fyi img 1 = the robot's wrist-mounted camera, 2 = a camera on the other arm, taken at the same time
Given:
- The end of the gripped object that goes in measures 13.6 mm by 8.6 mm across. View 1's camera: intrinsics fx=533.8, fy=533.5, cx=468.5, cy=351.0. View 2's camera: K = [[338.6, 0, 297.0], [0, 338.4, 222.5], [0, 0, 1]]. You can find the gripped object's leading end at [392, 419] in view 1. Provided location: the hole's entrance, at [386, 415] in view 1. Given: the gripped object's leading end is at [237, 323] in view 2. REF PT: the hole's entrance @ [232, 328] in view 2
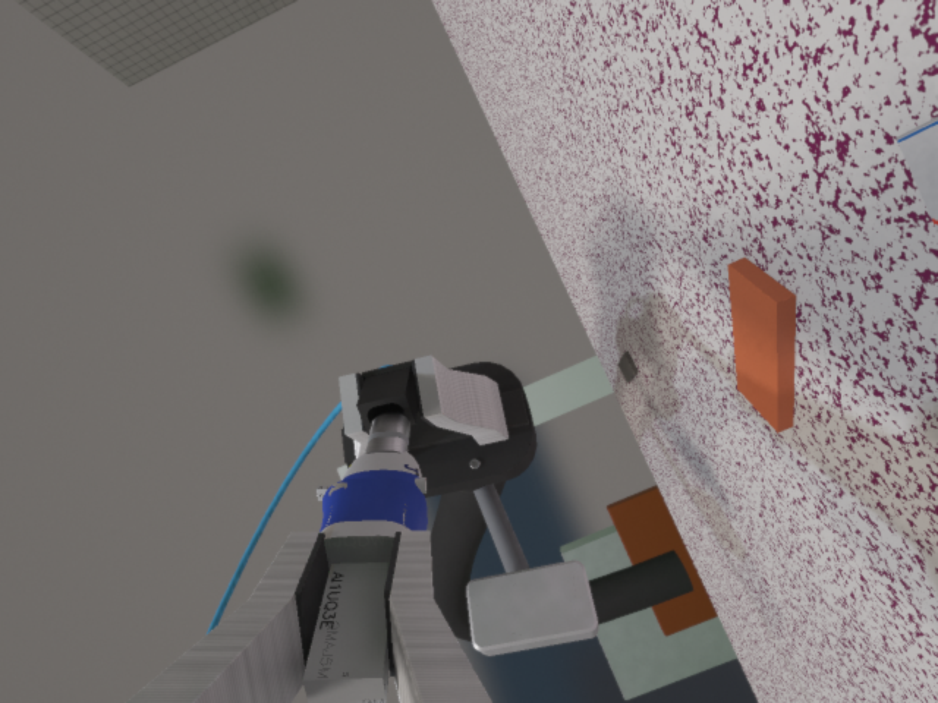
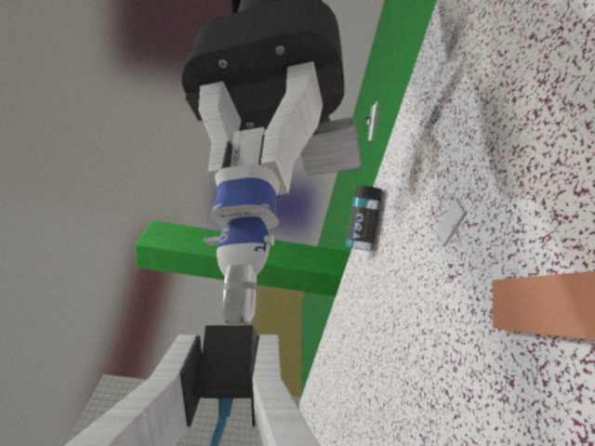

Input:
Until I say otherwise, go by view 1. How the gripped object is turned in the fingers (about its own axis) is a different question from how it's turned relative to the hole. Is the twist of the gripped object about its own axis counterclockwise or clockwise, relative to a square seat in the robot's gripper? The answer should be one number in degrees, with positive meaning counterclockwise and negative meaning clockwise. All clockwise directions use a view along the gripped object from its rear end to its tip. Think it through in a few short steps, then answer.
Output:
Across its tip, its midline runs from [378, 420] to [406, 419]
Square in the fingers, that would run from [378, 420] to [406, 419]
So it's rolled about 0°
=> 0
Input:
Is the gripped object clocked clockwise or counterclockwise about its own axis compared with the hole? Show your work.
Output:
Across its tip, its midline runs from [378, 420] to [406, 419]
Matched to the hole, that would run from [379, 422] to [405, 416]
So it's rolled about 14° clockwise
=> clockwise
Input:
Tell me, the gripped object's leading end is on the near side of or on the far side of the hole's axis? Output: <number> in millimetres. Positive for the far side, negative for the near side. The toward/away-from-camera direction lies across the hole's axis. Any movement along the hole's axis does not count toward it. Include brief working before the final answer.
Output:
View 1: tip at [392, 419], hole at [386, 415]
View 2: tip at [237, 323], hole at [232, 328]
Let g be the gap along the axis, d the offset away from view 1's camera, and s the offset to the right in view 1
s ≈ 2.5 mm
In view 1 it looks 1.2 mm out along the axis: 0.55 g + 0.84 d - 0.01 s = 1.2
In view 2 it looks 2.2 mm out along the axis: 0.98 g + 0.14 d + 0.12 s = 2.2
Solving: g = 1.9 mm, d = 0.2 mm
=> +0.2
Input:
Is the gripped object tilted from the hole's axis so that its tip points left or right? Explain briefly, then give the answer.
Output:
Tip at [392, 419]
50 mm back along its center line: [373, 526]
If it were straight, that would be at [369, 520]
The difference has a component of 5.5 px right
At about 3.7 px/mm, that's 5.5 / 3.7 = 1.5 mm
Its rear end leans asin(1.5 / 50) = 2° that way, so its tip points left
=> left
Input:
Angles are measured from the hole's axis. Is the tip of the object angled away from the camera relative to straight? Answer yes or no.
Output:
no
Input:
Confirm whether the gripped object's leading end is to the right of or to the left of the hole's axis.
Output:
right
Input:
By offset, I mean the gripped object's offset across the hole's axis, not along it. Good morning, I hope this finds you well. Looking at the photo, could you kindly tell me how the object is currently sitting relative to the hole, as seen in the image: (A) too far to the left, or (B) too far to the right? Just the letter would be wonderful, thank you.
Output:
B
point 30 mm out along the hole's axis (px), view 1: [373, 467]
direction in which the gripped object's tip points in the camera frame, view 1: [-0.03, -0.47, 0.88]
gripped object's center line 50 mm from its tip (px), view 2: [246, 210]
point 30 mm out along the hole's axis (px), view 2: [238, 258]
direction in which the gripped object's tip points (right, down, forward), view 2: [-0.01, 0.91, -0.42]
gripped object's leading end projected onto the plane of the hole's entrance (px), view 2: [236, 327]
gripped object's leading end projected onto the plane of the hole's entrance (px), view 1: [392, 416]
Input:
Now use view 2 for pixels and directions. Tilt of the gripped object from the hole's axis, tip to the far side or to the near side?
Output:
far side
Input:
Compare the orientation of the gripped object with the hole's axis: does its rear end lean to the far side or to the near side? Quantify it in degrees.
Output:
near side, 3 deg
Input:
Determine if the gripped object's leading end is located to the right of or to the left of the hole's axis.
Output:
right
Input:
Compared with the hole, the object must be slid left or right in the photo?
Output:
Left
